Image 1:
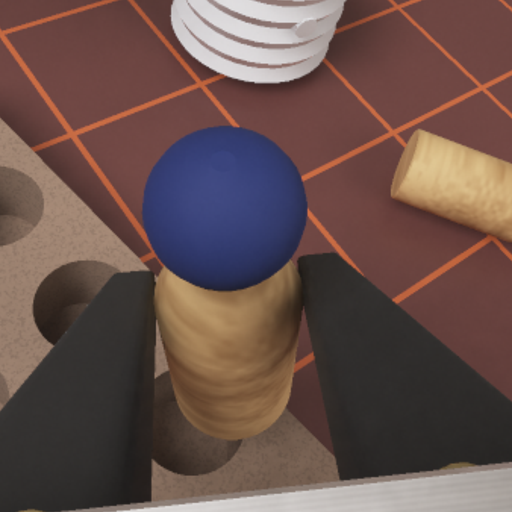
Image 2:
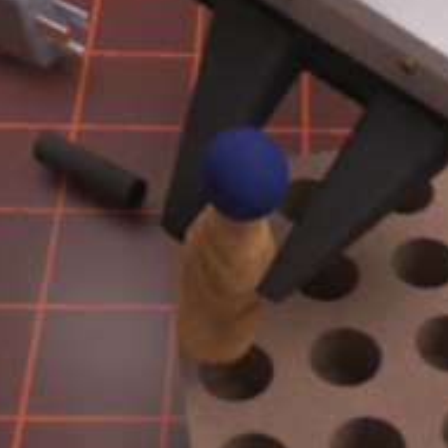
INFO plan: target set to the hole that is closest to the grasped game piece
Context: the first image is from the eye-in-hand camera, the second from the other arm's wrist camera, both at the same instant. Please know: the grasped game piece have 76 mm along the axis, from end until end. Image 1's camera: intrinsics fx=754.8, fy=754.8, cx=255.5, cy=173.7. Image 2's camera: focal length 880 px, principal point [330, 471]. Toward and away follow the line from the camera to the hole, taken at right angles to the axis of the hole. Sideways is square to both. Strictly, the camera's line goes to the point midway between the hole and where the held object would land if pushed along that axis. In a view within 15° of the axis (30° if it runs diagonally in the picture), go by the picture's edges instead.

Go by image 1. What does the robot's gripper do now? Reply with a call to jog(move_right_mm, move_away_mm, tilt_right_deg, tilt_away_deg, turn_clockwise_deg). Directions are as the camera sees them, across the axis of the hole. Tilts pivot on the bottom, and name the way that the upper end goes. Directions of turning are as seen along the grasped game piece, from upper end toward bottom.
jog(-4.6, -4.0, 9, 7, 0)

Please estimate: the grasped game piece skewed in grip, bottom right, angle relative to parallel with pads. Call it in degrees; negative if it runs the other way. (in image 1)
-1.1
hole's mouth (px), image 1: [191, 418]
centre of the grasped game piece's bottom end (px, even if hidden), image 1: [232, 380]
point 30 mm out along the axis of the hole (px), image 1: [214, 363]
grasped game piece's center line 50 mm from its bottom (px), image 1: [227, 265]
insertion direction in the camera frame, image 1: [-0.21, 0.59, 0.78]
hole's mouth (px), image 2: [236, 371]
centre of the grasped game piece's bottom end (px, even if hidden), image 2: [214, 330]
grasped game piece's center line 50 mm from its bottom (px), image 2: [235, 220]
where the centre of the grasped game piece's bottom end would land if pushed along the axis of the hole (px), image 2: [218, 366]
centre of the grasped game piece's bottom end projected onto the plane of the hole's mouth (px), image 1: [217, 411]

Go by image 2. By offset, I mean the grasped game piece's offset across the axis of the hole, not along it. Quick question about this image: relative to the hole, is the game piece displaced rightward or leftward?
It's displaced leftward.

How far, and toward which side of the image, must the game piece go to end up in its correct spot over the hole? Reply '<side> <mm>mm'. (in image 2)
right 5mm

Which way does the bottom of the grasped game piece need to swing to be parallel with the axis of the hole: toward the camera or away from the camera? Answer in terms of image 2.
toward

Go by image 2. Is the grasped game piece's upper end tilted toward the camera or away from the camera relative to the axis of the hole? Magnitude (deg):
toward, 5.9°
